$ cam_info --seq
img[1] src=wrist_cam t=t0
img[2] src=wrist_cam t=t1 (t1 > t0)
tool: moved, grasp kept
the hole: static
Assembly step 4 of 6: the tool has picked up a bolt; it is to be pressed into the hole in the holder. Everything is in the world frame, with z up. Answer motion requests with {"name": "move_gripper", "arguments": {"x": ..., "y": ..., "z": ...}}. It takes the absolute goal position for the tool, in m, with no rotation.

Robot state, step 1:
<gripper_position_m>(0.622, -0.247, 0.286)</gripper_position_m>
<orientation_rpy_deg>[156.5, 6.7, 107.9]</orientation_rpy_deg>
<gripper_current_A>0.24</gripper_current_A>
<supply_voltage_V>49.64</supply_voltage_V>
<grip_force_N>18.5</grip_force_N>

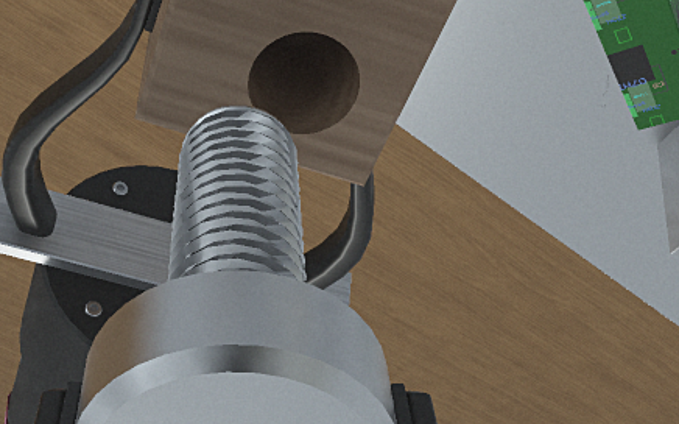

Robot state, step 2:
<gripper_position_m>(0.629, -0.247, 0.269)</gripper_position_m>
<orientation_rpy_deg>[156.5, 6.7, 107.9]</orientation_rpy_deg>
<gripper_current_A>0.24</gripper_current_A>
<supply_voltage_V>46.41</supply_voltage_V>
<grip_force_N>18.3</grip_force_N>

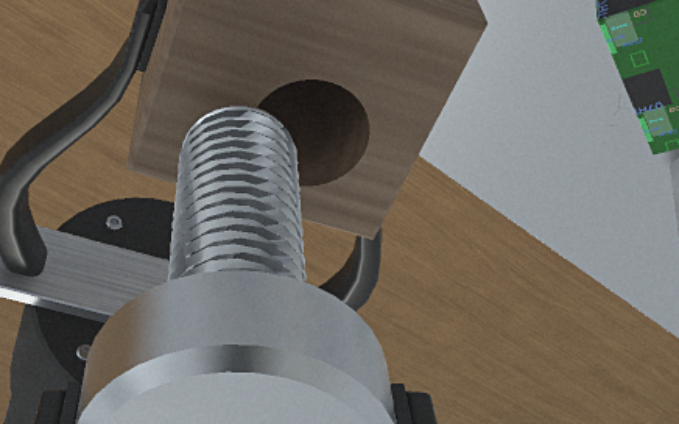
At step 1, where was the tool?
(0.622, -0.247, 0.286)

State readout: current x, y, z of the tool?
(0.629, -0.247, 0.269)
